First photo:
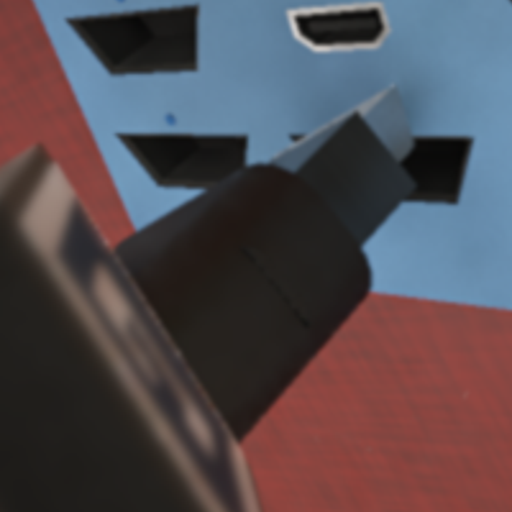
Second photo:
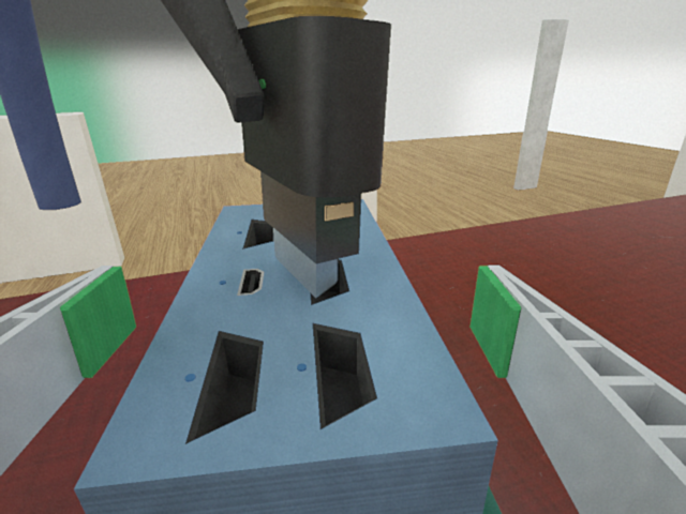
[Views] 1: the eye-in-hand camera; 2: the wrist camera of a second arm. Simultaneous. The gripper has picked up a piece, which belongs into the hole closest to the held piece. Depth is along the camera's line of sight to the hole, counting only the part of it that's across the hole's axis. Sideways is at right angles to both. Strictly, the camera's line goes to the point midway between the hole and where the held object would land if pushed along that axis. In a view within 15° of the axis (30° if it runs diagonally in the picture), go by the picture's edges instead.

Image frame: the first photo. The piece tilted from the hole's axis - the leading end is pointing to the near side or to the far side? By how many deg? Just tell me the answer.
near side, 2°
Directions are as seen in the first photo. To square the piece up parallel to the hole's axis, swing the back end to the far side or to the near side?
near side
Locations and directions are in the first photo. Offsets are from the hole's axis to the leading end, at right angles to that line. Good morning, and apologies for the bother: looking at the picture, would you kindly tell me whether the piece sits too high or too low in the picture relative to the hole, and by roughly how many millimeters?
Too high, by 5.9 mm
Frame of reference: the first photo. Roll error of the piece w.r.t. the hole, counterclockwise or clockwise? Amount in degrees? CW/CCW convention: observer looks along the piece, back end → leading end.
counterclockwise, 24°
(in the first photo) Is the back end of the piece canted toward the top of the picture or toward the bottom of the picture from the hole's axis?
down
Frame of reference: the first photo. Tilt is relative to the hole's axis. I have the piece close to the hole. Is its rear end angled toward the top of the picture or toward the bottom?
Bottom
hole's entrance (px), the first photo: [385, 168]
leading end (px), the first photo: [354, 141]
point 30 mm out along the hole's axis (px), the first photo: [263, 290]
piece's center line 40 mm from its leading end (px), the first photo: [181, 317]
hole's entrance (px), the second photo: [327, 275]
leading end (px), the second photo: [307, 273]
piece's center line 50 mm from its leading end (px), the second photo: [304, 86]
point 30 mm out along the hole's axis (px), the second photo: [323, 176]
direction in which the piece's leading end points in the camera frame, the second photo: [-0.02, 0.90, 0.43]
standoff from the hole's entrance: 2.2 mm
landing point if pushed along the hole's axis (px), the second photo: [307, 280]
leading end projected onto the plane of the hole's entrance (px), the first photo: [362, 133]
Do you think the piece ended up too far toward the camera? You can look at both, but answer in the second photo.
Yes
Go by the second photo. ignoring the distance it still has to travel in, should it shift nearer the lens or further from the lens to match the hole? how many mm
further from the lens, 2.1 mm
